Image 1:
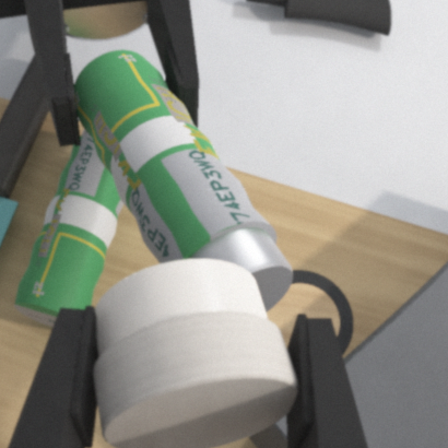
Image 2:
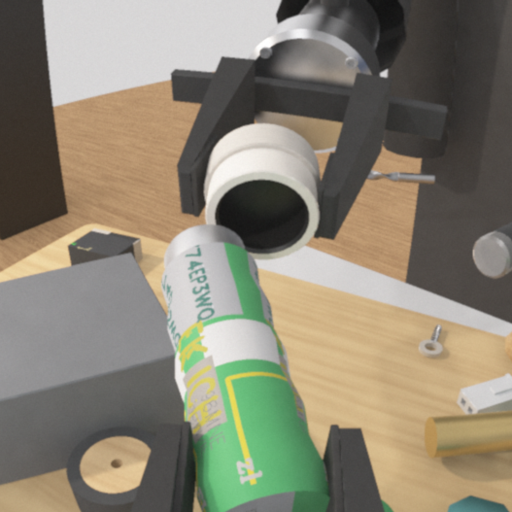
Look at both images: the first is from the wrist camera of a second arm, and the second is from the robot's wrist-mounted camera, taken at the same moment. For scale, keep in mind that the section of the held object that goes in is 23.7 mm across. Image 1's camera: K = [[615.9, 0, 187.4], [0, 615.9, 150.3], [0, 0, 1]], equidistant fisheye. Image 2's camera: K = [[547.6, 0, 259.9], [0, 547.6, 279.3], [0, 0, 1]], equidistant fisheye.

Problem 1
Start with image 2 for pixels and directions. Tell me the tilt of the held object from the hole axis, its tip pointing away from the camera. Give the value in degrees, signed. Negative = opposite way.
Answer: 2
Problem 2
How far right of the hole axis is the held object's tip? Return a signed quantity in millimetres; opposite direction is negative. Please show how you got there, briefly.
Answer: Tip at [204, 255], hole at [262, 218]
Gap along the axis ≈ 4.5 mm
Pushed straight in, it lands at [205, 245]
Its miss has a component of 53.8 px left
Scale that way ≈ 3.45 px/mm
Offset = 53.8 / 3.45 = 15.6 mm
Answer: -15.6
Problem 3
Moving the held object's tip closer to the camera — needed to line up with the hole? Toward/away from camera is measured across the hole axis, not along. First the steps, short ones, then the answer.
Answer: Image 2: tip at [204, 255], hole at [262, 218]
Image 1: tip at [248, 300], hole at [176, 306]
Let g be the gap along the axis, d the offset away from image 2's camera, and s the offset to the right in image 2
s ≈ -15.6 mm
In image 2 it looks 11.0 mm out along the axis: 0.62 g + 0.79 d + 0.06 s = 11.0
In image 1 it looks -2.3 mm out along the axis: 0.86 g - 0.51 d + 0.01 s = -2.3
Solving: g = 4.4 mm, d = 11.6 mm
Answer: Yes
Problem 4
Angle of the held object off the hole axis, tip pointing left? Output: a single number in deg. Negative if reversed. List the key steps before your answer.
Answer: Tip at [204, 255]
50 mm back along its center line: [238, 396]
If it were straight, that would be at [184, 401]
The difference has a component of 53.7 px right
At about 4.36 px/mm, that's 53.7 / 4.36 = 12.3 mm
Its tail end leans asin(12.3 / 50) = 14° that way, so its tip points left
Answer: 14
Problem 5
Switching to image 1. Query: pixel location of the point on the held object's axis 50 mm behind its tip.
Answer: [154, 152]
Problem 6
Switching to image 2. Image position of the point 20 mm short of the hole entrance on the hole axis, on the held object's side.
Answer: [260, 266]
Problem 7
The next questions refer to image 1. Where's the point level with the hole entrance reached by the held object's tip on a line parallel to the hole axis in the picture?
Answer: [253, 318]
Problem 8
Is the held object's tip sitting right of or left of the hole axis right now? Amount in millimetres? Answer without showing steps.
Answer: Right, 14.5 mm
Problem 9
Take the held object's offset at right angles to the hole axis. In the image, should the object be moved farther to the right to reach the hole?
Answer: No
